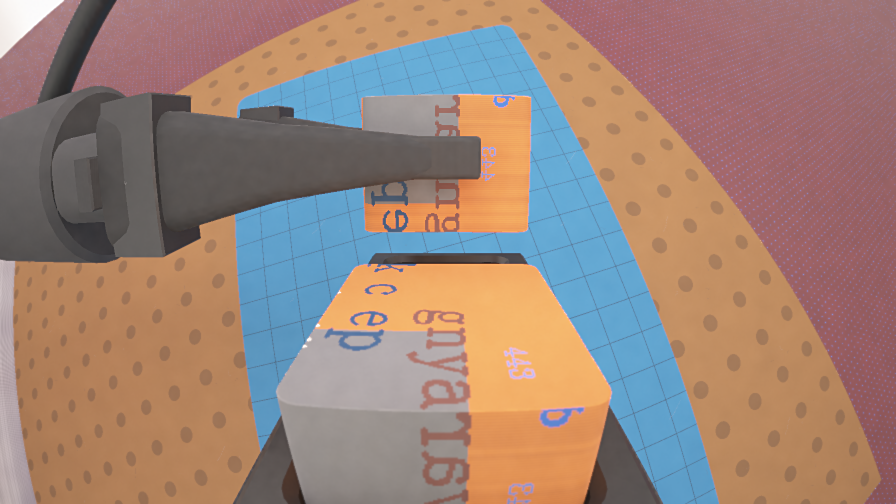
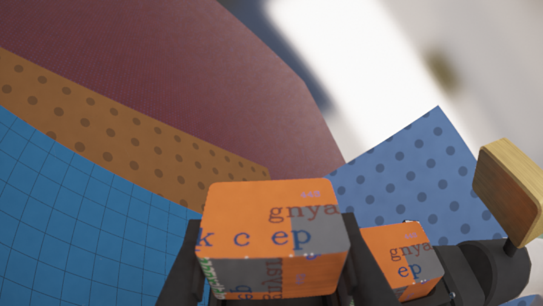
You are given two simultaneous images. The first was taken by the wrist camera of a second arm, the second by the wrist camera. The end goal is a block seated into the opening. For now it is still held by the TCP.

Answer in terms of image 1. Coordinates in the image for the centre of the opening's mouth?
(446, 281)
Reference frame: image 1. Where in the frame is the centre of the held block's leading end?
(446, 212)
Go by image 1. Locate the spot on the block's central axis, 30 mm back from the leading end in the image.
(446, 109)
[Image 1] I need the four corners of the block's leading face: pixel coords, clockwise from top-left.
(391, 199), (502, 199), (530, 232), (362, 232)
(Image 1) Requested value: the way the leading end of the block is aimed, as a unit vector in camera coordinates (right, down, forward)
[0.00, 0.96, 0.27]
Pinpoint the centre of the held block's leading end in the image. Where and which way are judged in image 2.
(273, 260)
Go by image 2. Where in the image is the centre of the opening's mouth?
(273, 283)
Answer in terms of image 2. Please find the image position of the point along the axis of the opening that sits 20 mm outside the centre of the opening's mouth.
(272, 263)
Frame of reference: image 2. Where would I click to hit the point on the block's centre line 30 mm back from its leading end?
(271, 216)
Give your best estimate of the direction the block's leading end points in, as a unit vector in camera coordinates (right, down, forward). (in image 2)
[0.03, 0.84, 0.54]
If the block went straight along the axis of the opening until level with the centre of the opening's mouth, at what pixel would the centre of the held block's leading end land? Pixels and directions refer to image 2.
(274, 282)
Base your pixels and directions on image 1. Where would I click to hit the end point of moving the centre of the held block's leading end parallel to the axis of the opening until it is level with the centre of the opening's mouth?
(446, 282)
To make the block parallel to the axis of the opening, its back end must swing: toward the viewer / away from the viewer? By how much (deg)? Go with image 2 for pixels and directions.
0°
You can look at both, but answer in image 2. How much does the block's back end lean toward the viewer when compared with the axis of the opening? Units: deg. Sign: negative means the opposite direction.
0
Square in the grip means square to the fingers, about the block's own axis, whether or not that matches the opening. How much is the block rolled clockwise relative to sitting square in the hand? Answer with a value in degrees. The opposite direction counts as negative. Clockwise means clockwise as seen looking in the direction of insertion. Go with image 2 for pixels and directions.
0
